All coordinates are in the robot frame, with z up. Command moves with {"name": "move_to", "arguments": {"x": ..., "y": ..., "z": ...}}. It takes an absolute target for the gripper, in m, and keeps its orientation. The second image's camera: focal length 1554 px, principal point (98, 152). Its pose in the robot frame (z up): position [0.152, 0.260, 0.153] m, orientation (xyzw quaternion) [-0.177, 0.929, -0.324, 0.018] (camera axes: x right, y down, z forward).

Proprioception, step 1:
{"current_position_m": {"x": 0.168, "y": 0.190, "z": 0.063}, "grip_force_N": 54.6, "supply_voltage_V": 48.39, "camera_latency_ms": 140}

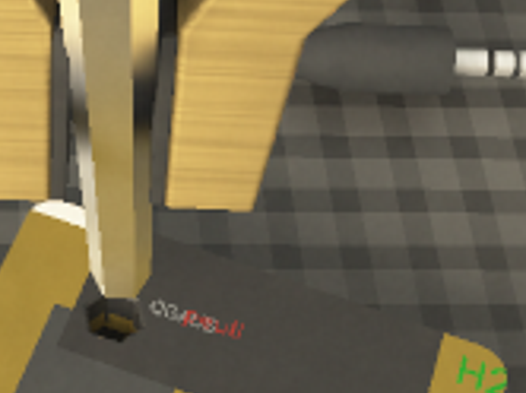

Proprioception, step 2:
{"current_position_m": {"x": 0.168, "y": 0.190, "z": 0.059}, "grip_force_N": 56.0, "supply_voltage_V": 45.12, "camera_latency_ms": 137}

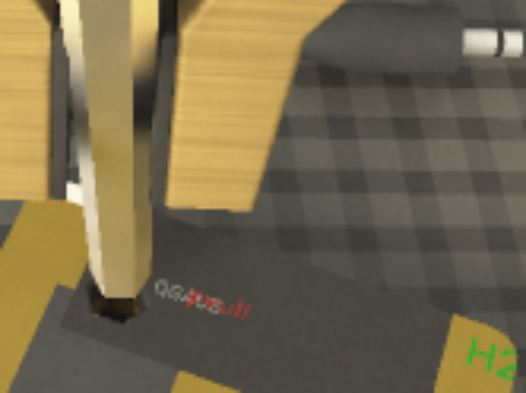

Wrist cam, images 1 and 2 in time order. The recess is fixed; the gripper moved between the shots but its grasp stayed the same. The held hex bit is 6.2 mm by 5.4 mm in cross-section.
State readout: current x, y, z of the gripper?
{"x": 0.168, "y": 0.190, "z": 0.059}
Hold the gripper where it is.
{"name": "move_to", "arguments": {"x": 0.168, "y": 0.190, "z": 0.059}}
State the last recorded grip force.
56.0 N
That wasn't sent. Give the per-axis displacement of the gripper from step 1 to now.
{"x": 0.000, "y": 0.000, "z": -0.004}
